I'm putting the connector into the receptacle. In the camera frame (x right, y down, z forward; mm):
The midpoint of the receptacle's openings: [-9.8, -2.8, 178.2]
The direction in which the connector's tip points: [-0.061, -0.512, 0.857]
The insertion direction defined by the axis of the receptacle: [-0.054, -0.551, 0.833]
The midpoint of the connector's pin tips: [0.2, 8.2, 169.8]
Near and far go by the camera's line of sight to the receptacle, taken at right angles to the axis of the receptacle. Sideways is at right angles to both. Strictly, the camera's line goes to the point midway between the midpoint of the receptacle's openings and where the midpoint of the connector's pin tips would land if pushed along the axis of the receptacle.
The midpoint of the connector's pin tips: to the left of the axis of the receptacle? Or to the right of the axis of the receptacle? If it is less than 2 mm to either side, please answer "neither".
right
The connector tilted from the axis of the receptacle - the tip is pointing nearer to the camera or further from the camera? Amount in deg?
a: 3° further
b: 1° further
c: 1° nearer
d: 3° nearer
a
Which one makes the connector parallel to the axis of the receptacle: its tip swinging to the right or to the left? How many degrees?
0°
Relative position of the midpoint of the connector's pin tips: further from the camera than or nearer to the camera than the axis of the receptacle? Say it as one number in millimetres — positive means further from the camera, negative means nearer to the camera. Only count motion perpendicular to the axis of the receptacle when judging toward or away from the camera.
4.9
